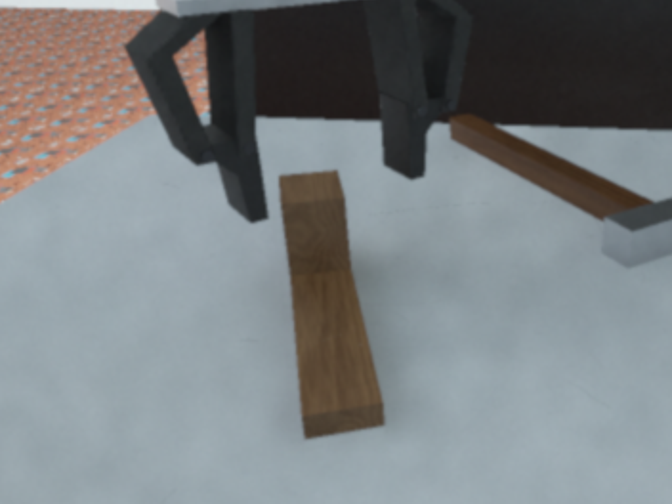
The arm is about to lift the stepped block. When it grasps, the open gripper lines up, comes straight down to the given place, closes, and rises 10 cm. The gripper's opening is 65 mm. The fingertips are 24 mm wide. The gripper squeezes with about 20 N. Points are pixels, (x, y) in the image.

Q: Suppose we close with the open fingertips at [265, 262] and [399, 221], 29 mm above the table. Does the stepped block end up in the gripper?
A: No.
